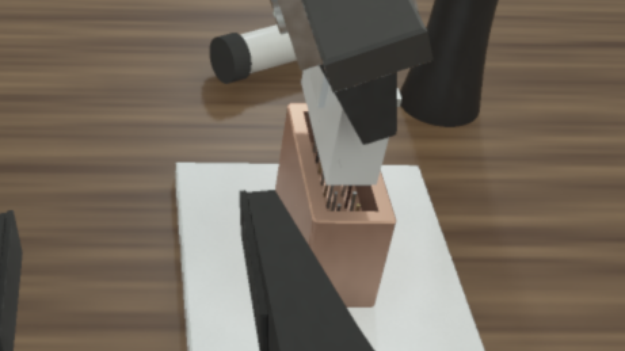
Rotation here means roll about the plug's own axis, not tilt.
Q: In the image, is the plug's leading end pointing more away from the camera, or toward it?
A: away
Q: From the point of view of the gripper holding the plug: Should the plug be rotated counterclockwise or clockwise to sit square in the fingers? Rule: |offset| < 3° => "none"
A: none
